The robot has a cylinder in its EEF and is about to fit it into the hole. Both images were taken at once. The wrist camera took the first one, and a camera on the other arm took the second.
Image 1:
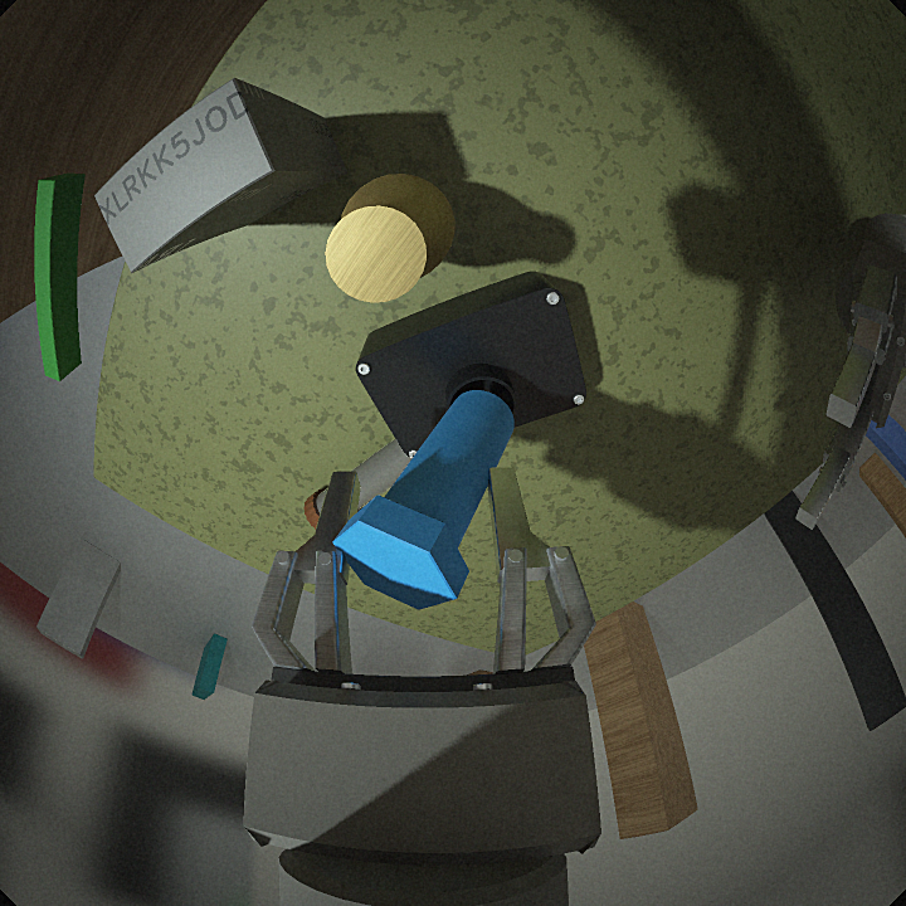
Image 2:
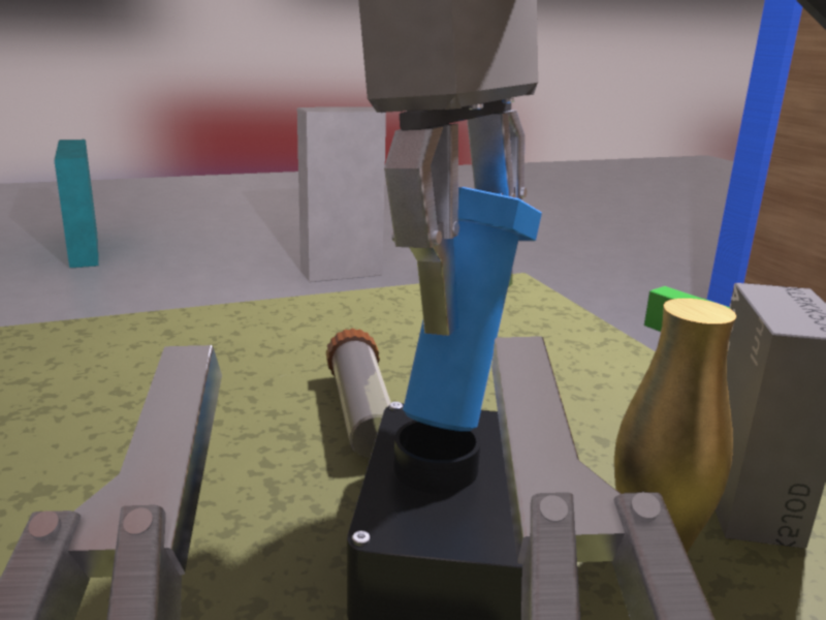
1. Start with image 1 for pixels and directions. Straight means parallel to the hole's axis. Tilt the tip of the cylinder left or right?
Left

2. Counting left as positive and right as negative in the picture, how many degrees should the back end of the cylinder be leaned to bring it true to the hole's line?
-23°
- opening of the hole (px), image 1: (482, 408)
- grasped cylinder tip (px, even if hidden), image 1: (483, 416)
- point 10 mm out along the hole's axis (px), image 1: (484, 419)
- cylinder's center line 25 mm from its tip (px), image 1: (465, 447)
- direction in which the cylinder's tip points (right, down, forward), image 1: [0.37, -0.59, 0.72]
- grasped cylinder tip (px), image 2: (438, 422)
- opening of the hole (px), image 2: (437, 438)
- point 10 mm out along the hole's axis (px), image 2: (438, 417)
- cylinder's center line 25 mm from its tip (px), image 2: (452, 361)
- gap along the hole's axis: 7.9 mm
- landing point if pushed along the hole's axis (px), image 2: (437, 439)
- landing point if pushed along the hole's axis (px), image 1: (482, 407)

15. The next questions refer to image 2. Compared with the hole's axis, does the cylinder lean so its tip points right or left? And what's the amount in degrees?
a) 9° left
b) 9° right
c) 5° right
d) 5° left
a

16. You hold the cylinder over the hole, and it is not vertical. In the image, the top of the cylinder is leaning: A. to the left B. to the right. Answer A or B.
B
